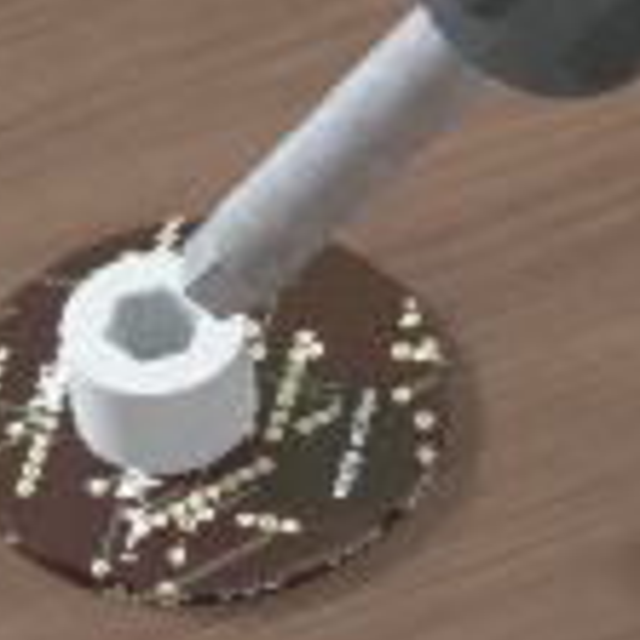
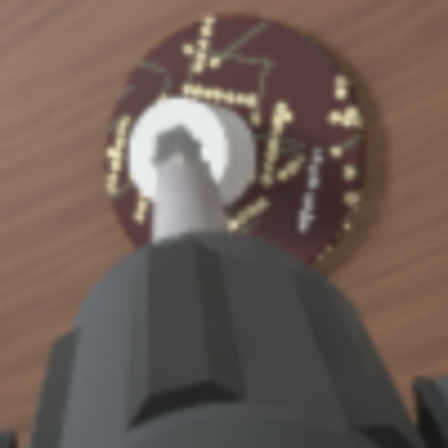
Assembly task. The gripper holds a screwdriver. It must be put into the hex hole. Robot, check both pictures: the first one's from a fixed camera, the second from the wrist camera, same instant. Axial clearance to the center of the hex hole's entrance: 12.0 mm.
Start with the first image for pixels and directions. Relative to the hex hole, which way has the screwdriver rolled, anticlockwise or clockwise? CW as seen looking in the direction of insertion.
Anticlockwise

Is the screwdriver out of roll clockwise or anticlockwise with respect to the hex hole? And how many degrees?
Anticlockwise, 16°

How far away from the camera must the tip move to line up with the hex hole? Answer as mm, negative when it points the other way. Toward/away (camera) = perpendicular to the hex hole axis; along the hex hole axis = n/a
5.9

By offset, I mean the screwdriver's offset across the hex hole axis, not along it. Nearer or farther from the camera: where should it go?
farther

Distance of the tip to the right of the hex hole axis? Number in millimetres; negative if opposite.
6.7

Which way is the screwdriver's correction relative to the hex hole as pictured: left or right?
Left

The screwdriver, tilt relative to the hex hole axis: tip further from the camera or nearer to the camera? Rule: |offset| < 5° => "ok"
Further

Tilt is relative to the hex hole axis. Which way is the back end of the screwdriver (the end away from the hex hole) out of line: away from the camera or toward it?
Toward it

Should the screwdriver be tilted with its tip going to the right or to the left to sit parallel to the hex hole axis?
Right
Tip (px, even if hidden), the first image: [217, 279]
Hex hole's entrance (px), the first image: [153, 323]
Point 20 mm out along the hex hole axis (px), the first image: [133, 187]
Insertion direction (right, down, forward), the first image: [0.03, 0.56, 0.83]
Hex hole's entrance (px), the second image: [176, 152]
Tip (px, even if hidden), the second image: [185, 179]
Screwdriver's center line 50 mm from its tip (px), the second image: [198, 282]
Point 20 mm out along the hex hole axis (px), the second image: [117, 144]
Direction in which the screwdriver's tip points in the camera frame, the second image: [-0.02, -0.16, 0.99]
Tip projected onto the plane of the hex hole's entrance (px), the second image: [217, 182]
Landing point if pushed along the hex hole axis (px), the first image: [228, 360]

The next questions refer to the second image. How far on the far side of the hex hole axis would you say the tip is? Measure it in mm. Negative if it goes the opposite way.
-8.0

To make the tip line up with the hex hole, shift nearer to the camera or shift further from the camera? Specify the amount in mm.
Further, 8.0 mm

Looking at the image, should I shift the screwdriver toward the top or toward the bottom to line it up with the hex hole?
Shift it toward the top of the image.

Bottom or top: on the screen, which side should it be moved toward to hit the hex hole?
top
